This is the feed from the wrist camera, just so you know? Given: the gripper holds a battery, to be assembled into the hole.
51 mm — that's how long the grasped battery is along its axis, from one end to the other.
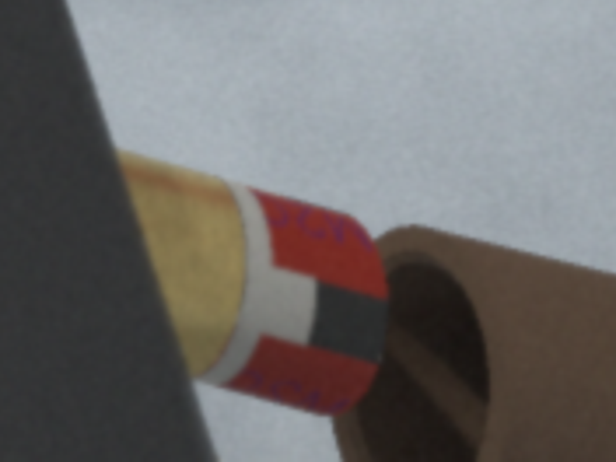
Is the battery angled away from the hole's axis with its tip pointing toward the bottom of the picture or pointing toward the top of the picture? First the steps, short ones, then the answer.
Tip at (333, 312)
10 mm back along its center line: (206, 276)
If it were straight, that would be at (206, 281)
The difference has a component of 5.0 px toward the top of the picture
At about 14.46 px/mm, that's 5.0 / 14.46 = 0.3 mm
Its tail end leans asin(0.3 / 10) = 2° that way, so its tip points toward the bottom of the picture
=> down

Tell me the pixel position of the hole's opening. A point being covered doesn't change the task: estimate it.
(410, 375)

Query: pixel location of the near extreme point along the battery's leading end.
(391, 325)

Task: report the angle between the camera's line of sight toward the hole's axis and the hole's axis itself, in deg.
56

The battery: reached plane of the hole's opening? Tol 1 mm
no

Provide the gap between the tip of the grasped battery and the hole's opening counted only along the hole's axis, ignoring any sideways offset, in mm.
6.8

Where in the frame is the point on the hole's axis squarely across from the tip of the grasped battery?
(324, 355)

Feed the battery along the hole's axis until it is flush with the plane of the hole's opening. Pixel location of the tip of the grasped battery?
(418, 333)
